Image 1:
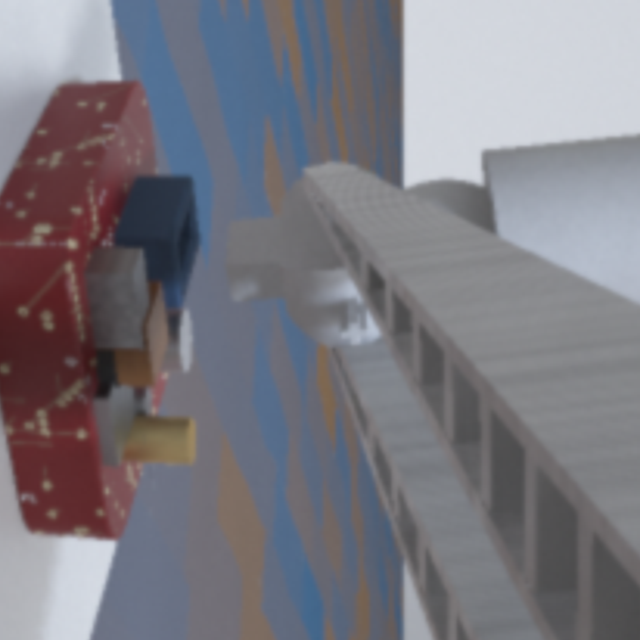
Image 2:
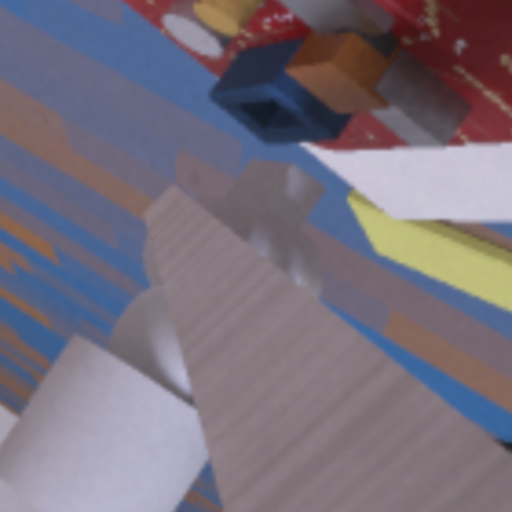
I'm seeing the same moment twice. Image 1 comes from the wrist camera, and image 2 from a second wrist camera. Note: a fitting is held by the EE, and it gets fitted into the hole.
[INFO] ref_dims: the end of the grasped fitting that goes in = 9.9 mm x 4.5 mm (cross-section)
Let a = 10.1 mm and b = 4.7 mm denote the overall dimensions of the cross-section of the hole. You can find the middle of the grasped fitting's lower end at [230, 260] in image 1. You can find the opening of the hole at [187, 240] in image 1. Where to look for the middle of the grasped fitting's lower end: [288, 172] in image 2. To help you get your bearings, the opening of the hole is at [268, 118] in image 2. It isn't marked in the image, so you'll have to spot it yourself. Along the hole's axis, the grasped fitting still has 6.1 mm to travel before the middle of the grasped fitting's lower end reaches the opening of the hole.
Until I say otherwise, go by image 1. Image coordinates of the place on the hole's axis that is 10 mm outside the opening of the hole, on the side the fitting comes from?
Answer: [276, 240]
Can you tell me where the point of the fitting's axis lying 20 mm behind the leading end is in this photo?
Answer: [424, 243]
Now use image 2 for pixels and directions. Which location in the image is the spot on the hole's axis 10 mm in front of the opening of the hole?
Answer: [217, 189]
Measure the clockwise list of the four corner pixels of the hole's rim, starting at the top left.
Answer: [231, 108], [274, 103], [307, 129], [262, 133]
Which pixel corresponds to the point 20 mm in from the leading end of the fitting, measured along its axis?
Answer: [183, 329]
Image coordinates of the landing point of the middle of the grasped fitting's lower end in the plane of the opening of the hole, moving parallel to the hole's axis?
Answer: [319, 127]
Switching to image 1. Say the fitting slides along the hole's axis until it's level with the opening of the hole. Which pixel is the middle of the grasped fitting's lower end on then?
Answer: [174, 260]
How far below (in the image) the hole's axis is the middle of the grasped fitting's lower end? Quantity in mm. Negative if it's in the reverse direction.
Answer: 2.2
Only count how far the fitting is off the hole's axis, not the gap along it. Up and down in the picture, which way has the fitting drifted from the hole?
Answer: Down
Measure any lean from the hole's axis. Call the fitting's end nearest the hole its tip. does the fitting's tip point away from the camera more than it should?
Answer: no
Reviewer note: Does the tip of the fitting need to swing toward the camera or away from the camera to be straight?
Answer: The tip needs to swing 2° away from the camera.
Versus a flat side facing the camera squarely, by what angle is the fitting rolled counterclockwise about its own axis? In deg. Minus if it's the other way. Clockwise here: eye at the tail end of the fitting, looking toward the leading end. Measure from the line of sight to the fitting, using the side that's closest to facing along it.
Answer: 30
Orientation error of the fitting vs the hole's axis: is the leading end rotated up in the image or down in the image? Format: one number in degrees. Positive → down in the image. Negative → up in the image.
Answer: 5
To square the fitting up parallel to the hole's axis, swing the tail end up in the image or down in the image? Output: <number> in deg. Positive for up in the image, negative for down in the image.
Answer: -5
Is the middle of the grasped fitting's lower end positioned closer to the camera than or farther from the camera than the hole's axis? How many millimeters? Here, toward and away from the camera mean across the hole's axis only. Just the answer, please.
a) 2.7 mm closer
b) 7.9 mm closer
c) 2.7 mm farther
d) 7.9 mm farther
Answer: b
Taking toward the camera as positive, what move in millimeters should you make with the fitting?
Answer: -7.9 mm
